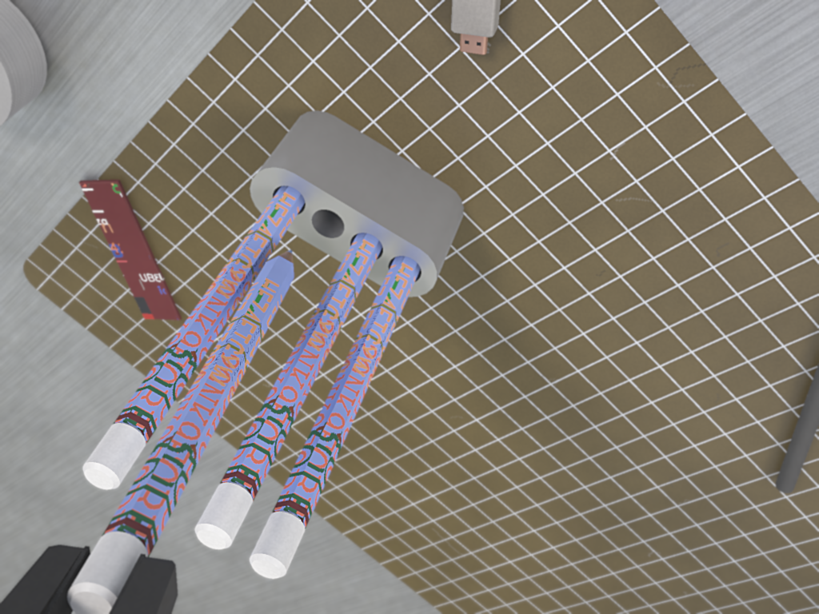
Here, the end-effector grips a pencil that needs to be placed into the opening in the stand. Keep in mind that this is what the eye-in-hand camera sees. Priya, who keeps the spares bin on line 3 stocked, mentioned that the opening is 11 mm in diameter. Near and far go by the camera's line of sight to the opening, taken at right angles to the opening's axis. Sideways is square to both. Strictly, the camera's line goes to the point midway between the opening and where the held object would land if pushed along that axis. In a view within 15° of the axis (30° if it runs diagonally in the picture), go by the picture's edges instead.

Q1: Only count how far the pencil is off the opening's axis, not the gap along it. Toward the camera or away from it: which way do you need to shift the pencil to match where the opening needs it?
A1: Away
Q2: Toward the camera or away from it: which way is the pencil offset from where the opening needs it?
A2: Toward
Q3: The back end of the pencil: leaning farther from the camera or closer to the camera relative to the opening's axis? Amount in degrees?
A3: 15 deg closer
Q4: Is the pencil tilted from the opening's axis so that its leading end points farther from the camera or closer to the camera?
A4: farther
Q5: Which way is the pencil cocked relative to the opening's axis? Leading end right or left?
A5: left
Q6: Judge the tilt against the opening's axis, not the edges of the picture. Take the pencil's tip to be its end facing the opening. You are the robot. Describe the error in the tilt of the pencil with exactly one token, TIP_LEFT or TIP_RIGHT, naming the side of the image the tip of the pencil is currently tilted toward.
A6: TIP_LEFT
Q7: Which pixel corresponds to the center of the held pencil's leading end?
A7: (290, 251)
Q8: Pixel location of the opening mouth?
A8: (328, 223)
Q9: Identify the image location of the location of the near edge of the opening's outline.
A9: (335, 212)
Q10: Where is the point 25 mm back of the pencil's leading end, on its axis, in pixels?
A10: (269, 289)
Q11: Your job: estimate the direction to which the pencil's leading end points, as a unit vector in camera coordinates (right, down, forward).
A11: [0.12, -0.47, 0.87]
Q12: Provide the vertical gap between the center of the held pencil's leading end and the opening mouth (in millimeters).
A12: 20.7
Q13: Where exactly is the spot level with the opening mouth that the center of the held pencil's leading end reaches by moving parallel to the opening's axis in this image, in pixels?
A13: (315, 212)
